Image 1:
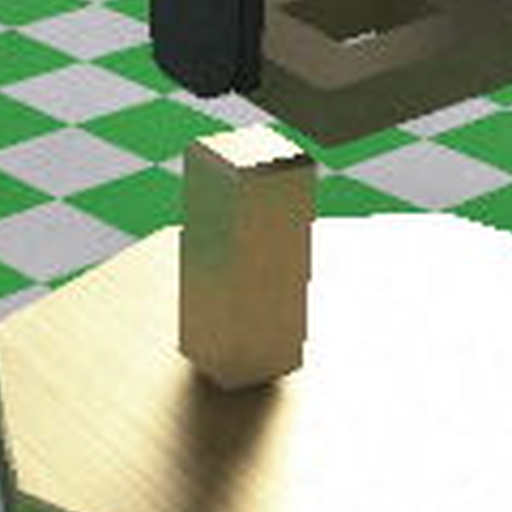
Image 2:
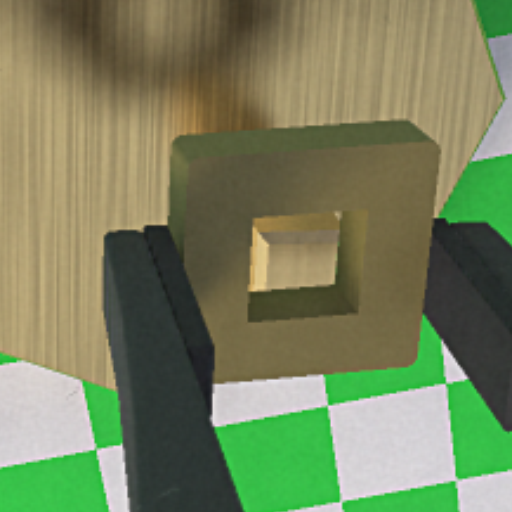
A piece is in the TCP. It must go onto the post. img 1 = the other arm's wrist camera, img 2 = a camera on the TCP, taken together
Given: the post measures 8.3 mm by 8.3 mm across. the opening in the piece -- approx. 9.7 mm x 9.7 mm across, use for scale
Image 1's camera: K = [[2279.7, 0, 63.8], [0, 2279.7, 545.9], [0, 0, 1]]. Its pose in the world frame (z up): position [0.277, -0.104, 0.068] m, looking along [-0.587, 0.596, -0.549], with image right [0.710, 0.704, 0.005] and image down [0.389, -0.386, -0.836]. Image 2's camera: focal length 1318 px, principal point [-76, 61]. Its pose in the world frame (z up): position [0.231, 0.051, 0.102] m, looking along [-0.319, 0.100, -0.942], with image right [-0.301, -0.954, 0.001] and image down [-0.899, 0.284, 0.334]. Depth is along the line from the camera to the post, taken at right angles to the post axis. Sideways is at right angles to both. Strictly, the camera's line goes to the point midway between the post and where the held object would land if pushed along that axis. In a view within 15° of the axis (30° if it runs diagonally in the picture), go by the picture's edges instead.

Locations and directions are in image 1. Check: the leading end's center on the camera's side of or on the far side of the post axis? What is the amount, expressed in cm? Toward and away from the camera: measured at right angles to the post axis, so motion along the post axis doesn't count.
Camera's side, 0.43 cm

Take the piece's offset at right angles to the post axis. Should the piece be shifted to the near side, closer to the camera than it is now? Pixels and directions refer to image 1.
No

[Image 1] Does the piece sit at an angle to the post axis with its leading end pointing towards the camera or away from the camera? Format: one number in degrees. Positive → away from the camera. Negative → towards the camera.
3.6

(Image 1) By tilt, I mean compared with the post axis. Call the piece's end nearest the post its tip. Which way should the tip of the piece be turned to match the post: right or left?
Left

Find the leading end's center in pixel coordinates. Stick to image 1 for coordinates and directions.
[360, 67]

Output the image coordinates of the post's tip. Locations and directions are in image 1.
[251, 145]

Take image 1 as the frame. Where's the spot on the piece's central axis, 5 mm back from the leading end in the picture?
[359, 9]

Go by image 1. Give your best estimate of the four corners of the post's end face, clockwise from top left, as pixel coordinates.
[197, 139], [262, 124], [304, 151], [239, 166]

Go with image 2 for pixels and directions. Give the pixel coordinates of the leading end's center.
[284, 239]

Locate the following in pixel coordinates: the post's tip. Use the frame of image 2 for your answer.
[300, 274]

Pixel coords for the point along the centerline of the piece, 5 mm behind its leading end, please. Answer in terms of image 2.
[307, 266]

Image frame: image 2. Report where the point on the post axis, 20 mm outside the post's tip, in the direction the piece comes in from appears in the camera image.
[367, 394]

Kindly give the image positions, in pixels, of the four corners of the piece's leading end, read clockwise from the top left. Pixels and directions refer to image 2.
[170, 134], [413, 117], [390, 335], [161, 355]

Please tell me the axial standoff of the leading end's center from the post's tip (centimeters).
0.90 cm

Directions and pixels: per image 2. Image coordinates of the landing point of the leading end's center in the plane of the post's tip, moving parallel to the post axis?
[259, 194]

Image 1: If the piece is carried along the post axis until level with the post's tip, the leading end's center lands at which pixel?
[351, 171]
